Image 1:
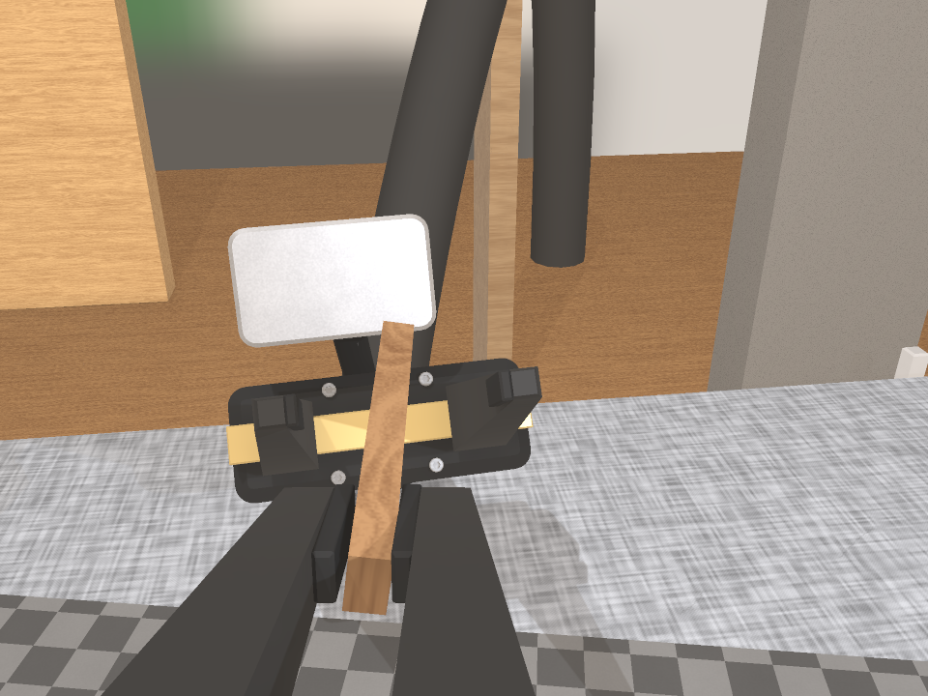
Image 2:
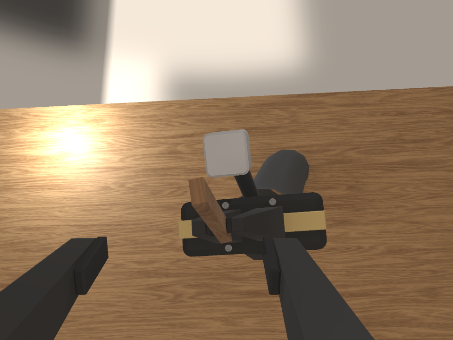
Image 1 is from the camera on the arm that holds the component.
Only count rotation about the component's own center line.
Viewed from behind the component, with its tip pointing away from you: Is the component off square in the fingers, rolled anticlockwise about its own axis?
No

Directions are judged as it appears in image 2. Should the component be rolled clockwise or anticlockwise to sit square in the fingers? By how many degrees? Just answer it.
Clockwise, 9 deg

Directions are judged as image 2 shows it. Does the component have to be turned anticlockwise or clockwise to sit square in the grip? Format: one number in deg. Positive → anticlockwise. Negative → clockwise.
-9

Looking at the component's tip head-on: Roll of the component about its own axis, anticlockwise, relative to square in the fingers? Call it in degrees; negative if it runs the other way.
9
